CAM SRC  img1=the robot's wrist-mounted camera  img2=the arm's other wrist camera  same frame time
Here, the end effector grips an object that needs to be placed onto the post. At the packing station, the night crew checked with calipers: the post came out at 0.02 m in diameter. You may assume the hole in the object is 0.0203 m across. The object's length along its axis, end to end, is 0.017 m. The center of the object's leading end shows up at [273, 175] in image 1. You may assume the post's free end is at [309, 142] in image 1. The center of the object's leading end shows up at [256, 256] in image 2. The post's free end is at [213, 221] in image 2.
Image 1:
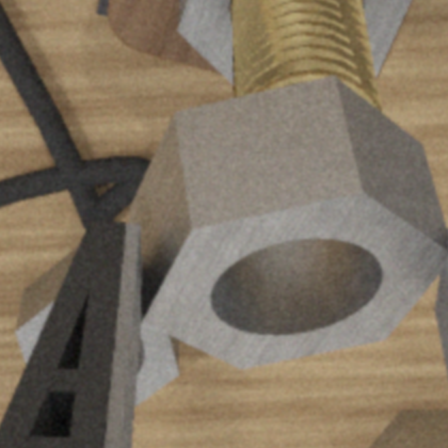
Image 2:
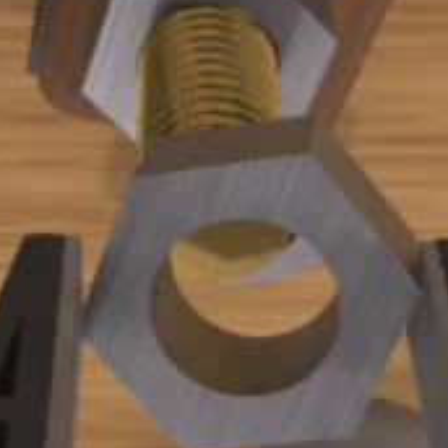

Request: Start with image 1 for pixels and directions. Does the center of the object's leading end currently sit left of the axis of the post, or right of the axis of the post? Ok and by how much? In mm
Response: Left, 4.8 mm
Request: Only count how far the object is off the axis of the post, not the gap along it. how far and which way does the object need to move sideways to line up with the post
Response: 4.8 mm right
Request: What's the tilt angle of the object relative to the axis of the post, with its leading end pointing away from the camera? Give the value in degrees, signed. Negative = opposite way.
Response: -18
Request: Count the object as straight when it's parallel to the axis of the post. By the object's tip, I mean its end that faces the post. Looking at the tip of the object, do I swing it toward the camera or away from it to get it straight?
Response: Away
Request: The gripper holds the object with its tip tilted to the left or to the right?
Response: The tip is tilted to the left.
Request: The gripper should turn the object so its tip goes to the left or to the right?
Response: So the tip goes to the right.
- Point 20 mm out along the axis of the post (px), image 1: [318, 237]
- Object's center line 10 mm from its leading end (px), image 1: [286, 240]
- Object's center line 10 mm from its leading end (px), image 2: [249, 286]
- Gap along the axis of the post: 7.3 mm
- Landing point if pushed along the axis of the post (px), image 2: [253, 220]
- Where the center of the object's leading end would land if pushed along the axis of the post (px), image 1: [271, 143]
